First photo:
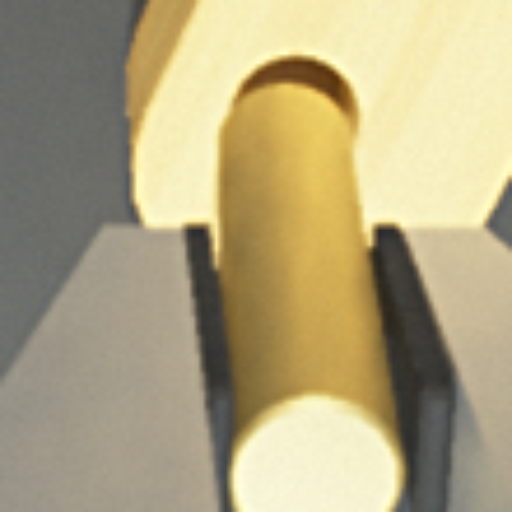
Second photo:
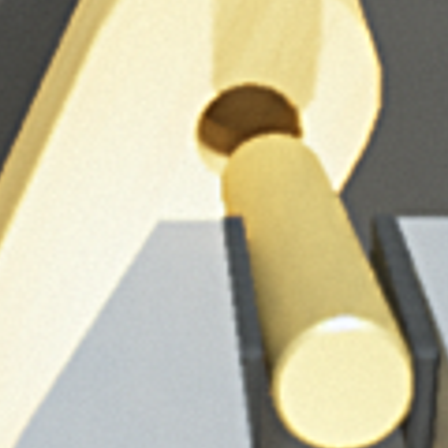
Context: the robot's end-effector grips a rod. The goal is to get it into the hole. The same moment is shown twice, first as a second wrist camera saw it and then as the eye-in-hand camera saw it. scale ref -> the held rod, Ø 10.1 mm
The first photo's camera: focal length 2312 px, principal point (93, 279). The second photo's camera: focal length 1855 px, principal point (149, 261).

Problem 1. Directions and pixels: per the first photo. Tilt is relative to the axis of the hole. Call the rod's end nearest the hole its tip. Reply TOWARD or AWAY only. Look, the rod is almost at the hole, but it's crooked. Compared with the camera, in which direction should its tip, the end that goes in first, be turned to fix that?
AWAY
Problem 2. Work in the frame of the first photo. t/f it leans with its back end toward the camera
false
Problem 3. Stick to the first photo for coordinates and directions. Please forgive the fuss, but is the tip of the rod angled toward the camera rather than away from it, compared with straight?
Yes
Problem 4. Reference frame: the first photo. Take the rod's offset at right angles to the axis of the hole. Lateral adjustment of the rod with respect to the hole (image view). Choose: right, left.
Right
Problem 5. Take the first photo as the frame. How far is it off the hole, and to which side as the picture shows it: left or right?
1.4 mm to the left
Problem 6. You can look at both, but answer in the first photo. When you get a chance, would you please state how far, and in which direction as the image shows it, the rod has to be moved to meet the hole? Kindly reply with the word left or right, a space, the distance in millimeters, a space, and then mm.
right 1.4 mm
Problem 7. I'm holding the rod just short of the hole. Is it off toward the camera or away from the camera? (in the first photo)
It's off toward the camera.
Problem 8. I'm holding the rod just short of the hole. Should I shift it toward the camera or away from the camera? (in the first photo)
I should shift it away from the camera.
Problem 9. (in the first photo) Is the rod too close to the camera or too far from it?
Too close
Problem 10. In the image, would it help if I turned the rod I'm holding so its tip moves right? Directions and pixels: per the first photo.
No
